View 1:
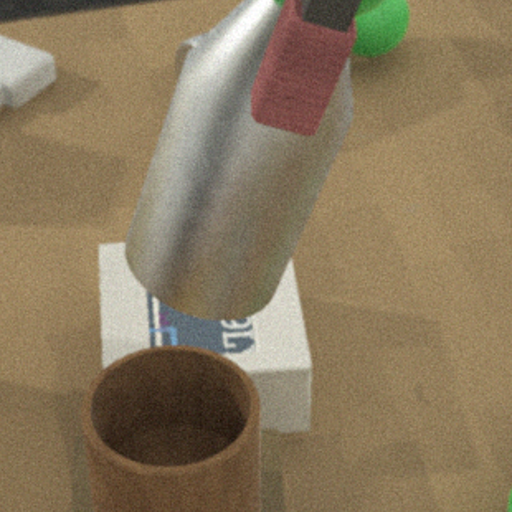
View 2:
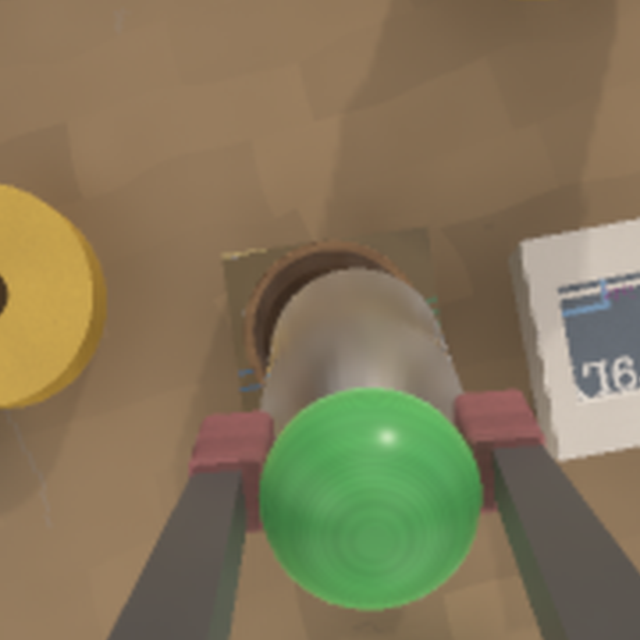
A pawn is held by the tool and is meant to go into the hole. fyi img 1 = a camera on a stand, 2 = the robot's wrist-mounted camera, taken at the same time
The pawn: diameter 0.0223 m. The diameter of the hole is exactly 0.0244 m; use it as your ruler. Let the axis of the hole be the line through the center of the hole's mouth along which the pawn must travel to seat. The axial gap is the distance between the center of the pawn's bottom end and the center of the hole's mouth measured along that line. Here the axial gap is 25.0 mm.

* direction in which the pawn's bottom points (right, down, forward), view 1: [-0.29, 0.69, 0.67]
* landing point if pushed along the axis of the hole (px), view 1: (205, 389)
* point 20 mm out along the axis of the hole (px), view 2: (329, 318)
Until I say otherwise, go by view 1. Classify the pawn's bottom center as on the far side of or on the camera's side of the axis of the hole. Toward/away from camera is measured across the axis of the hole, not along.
far side
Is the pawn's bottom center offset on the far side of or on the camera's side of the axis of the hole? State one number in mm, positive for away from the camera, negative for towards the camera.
2.9
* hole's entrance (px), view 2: (334, 331)
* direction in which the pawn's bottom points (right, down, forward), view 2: [-0.02, -0.33, 0.94]
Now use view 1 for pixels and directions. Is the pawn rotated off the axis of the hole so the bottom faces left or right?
left
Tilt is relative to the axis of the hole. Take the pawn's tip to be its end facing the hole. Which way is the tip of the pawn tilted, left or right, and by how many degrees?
Left, 18 degrees
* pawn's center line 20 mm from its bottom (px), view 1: (243, 155)
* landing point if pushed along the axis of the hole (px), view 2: (359, 364)
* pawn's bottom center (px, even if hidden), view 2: (357, 353)
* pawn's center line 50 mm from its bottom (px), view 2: (369, 487)
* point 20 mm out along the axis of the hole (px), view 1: (163, 308)
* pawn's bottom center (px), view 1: (200, 266)
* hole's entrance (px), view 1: (170, 405)
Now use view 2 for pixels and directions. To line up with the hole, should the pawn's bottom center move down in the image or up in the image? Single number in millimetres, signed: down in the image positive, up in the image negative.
-4.9
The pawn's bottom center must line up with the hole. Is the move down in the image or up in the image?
up
